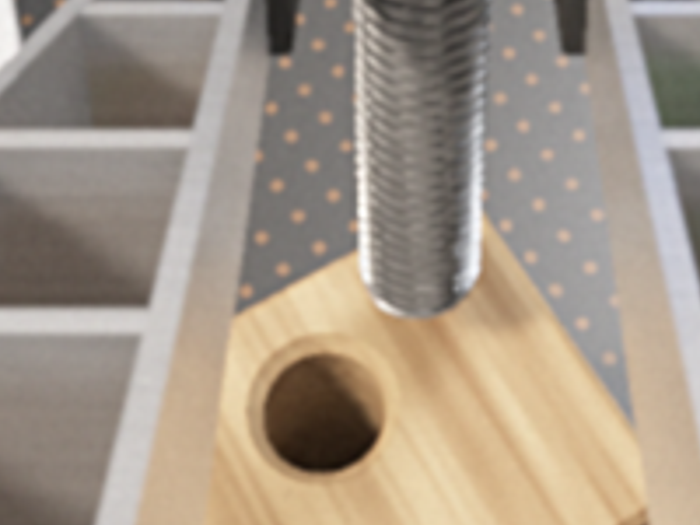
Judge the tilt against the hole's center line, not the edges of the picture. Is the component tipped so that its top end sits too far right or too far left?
right

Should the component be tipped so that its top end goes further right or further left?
left

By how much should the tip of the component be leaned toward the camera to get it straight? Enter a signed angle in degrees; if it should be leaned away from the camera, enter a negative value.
-9°

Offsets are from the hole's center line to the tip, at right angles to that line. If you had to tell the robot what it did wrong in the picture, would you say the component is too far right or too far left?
I'd say it's too far right.

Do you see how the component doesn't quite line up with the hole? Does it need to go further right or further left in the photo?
It needs to go further left.

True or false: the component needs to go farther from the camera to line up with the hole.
False

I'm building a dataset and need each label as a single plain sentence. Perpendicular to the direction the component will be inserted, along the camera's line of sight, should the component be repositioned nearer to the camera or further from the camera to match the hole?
It should be repositioned nearer to the camera.

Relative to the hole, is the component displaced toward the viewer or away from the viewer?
Away from the viewer
